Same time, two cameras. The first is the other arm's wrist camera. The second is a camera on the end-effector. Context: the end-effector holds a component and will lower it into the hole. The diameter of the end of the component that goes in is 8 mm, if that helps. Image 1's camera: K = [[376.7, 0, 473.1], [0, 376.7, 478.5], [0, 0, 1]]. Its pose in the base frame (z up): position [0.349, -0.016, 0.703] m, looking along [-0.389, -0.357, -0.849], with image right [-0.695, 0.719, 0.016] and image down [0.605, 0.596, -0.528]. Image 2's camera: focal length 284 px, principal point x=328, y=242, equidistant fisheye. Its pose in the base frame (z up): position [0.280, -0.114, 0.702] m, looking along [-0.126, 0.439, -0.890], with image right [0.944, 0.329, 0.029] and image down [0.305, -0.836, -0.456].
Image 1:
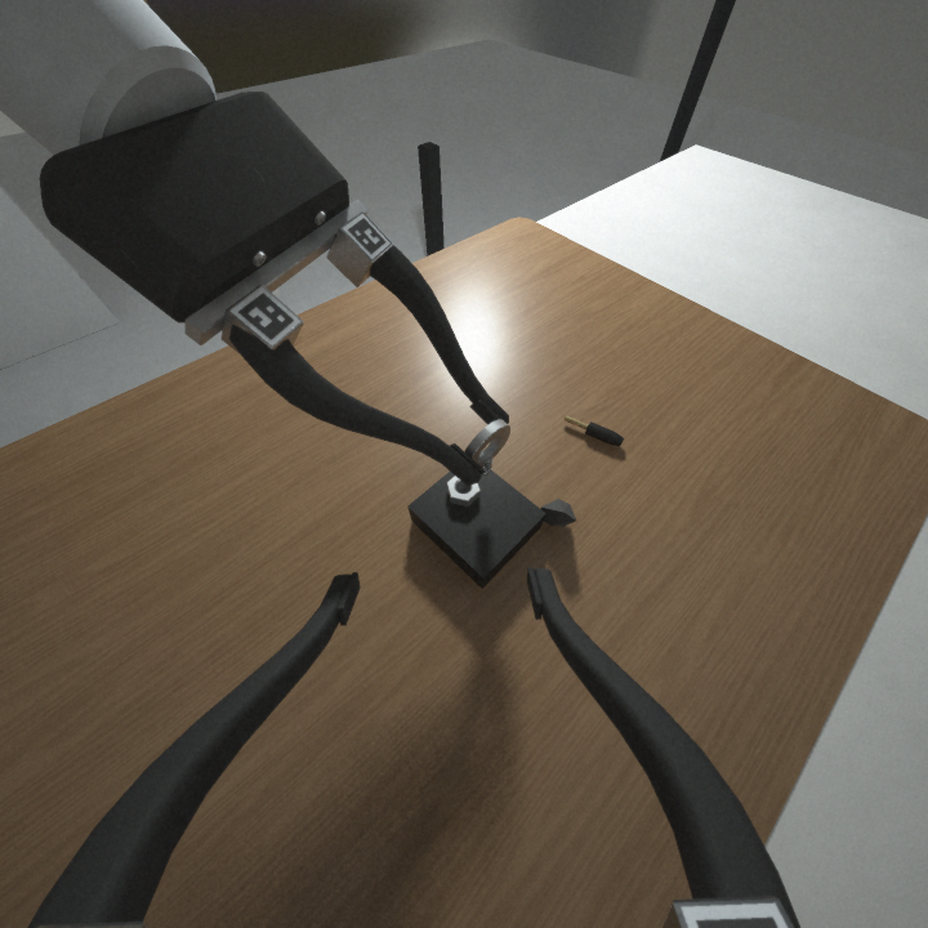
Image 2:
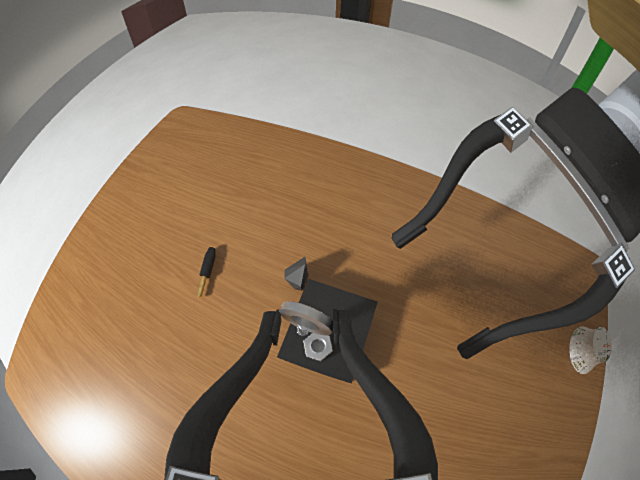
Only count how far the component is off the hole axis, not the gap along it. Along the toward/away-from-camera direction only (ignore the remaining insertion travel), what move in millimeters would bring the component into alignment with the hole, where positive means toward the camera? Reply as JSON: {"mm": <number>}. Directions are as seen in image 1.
{"mm": 5}
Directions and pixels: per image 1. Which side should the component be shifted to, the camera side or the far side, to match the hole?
The camera side, 5 mm.
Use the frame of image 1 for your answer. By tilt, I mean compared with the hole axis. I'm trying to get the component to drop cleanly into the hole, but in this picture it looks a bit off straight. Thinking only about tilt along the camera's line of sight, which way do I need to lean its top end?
Away from the camera
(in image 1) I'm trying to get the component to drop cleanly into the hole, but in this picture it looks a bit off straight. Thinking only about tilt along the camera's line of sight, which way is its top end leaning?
Toward the camera
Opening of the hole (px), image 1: x=463, y=486
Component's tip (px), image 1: x=484, y=469
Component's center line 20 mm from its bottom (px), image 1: x=485, y=452
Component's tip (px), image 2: x=303, y=329
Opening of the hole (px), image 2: x=317, y=345
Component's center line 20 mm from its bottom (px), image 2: x=305, y=321
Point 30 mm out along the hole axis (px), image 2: x=317, y=339
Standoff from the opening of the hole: 11 mm
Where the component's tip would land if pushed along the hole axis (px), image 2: x=304, y=332
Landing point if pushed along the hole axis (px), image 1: x=483, y=479
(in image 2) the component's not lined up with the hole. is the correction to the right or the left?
to the right
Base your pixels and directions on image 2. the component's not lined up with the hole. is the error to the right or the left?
to the left
